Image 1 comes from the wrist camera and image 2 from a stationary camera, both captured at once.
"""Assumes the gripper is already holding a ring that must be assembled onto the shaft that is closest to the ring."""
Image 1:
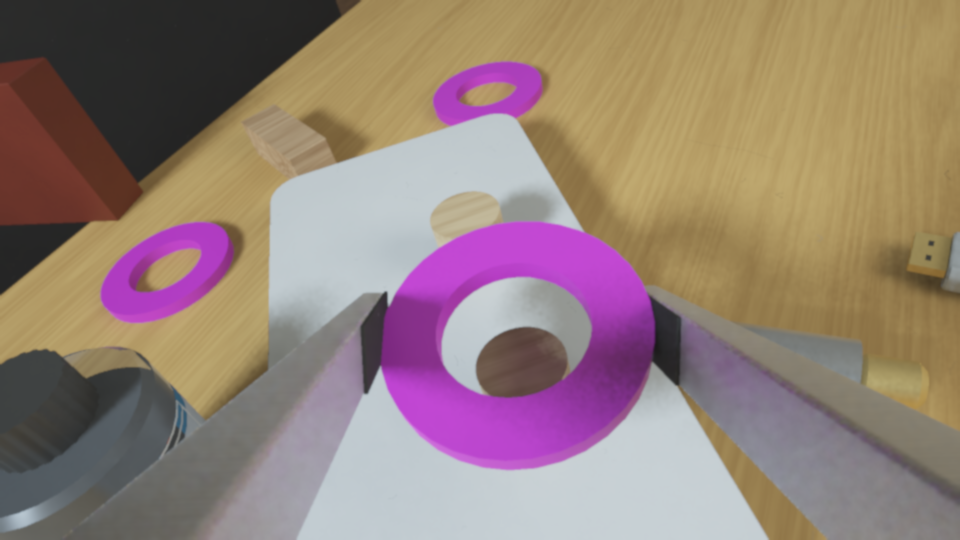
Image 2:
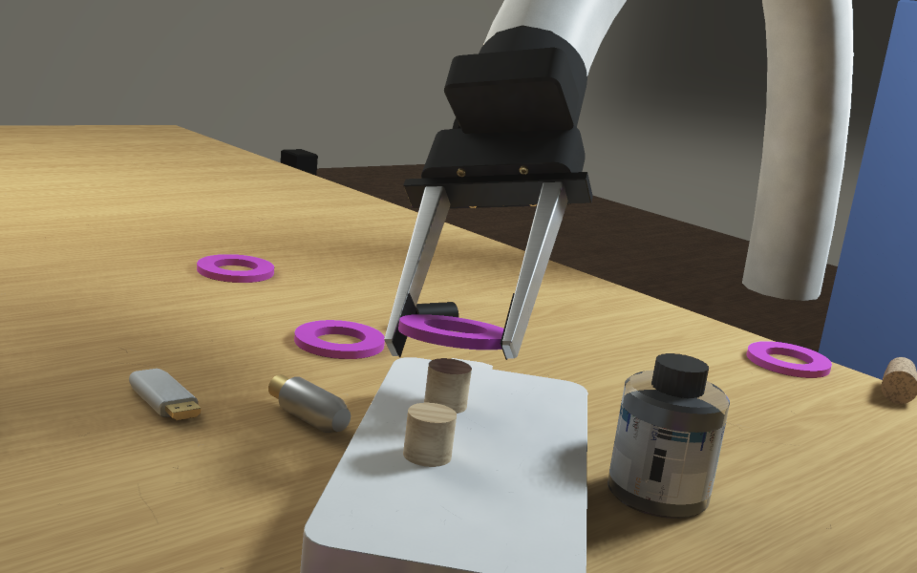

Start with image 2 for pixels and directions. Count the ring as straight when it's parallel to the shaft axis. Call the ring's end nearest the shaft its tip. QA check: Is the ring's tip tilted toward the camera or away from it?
The tip is tilted 9° toward the camera.
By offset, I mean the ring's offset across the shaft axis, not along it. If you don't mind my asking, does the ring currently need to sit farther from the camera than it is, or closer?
closer
